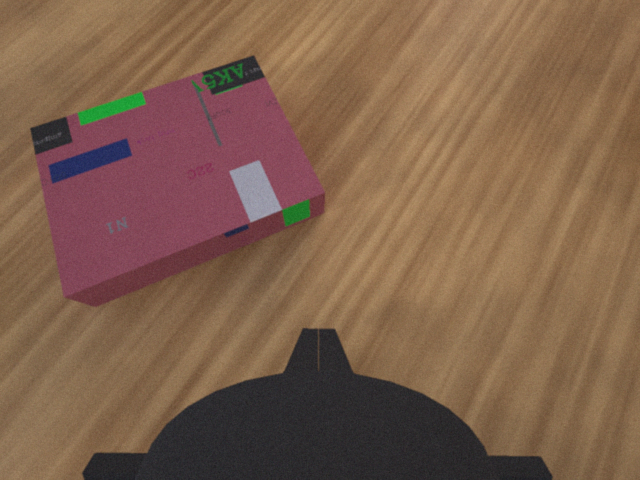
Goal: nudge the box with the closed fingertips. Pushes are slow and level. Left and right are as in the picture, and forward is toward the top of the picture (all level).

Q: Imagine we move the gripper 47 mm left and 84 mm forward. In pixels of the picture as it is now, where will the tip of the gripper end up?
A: (224, 159)

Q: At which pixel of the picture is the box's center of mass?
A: (180, 171)

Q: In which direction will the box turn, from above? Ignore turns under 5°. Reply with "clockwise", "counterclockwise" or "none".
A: counterclockwise

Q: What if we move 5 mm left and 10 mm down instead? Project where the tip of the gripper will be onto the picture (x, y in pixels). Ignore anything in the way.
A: (307, 335)

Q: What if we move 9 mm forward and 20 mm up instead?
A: (318, 303)

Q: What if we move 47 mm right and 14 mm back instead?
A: (436, 370)

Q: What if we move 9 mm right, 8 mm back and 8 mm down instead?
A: (339, 355)

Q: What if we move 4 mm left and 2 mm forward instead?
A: (308, 328)
